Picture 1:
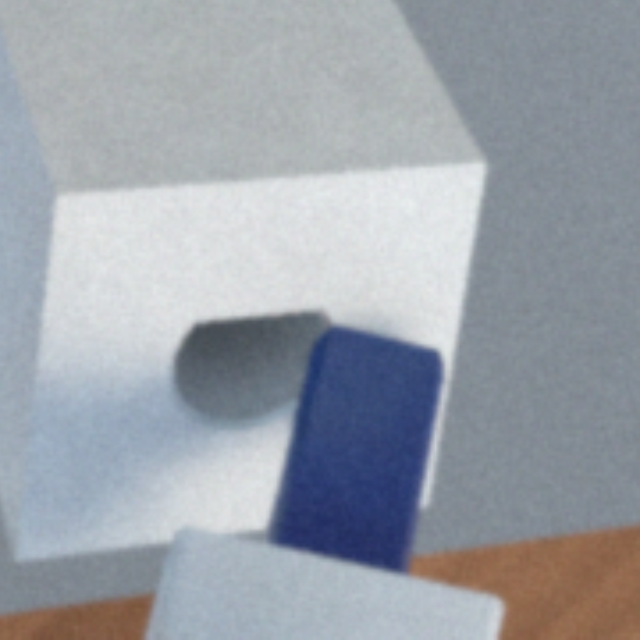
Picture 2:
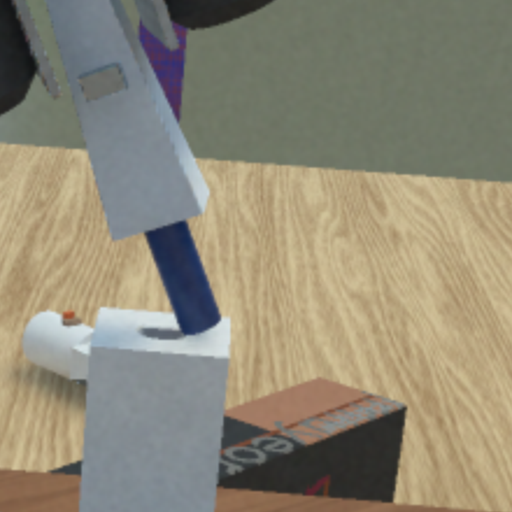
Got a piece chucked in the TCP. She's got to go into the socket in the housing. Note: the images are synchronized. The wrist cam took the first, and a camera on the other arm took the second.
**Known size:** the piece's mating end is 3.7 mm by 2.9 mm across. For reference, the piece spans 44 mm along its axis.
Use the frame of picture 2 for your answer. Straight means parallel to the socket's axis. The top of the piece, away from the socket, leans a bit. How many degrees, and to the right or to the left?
24° to the left
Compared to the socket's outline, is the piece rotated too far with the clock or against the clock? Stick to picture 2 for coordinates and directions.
with
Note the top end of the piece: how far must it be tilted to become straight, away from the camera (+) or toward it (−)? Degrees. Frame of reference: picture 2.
6°
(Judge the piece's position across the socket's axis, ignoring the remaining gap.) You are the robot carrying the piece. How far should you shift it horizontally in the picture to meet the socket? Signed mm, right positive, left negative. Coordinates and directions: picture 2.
-3.2 mm
